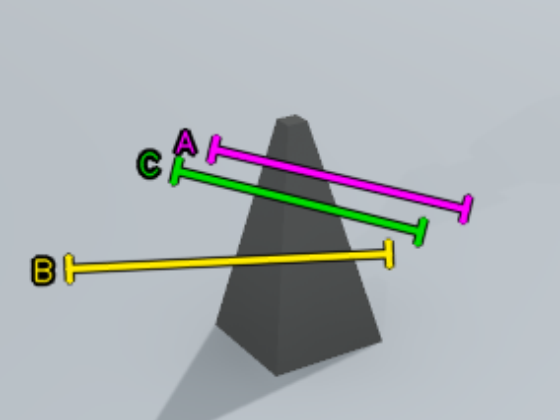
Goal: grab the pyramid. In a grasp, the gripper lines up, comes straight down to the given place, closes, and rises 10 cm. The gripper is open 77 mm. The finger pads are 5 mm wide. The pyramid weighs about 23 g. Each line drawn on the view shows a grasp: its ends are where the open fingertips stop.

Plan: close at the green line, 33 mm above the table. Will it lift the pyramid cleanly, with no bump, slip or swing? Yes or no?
No
